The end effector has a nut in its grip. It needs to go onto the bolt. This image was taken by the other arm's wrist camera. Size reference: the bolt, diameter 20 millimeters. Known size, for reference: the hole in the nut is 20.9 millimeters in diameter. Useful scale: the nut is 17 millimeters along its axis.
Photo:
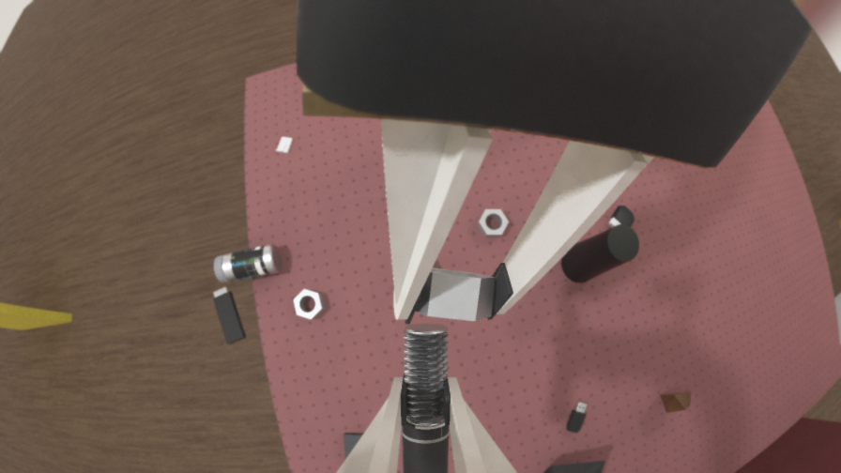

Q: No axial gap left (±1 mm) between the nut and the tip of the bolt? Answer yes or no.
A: no

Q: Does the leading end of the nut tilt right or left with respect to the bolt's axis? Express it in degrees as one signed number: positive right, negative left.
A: -7.1

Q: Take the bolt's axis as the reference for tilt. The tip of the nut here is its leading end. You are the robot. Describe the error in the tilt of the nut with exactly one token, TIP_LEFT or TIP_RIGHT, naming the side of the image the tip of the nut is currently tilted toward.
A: TIP_LEFT

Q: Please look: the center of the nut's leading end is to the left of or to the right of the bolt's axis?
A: right

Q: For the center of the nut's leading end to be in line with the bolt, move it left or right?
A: left

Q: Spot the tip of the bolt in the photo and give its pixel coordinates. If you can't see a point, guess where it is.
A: (425, 327)

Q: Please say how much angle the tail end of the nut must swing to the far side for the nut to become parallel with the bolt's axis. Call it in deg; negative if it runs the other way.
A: 1.4

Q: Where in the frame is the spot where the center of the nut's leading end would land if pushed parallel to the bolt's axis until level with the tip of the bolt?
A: (448, 328)

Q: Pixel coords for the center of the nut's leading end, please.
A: (448, 312)

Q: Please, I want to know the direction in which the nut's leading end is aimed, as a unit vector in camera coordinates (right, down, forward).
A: [-0.12, 0.99, -0.03]

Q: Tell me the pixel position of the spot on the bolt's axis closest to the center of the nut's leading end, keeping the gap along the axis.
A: (425, 311)

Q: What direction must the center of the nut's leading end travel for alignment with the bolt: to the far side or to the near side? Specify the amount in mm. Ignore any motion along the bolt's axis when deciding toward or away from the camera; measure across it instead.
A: Hard to tell from this view: probably between 5.0 mm to the near side and 5.0 mm to the far side. I'd look again from closer, or from another side.

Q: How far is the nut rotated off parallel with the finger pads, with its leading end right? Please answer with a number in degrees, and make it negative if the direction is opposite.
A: -6.5

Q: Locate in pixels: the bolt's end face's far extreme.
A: (426, 323)

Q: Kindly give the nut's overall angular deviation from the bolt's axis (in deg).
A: 7.3°
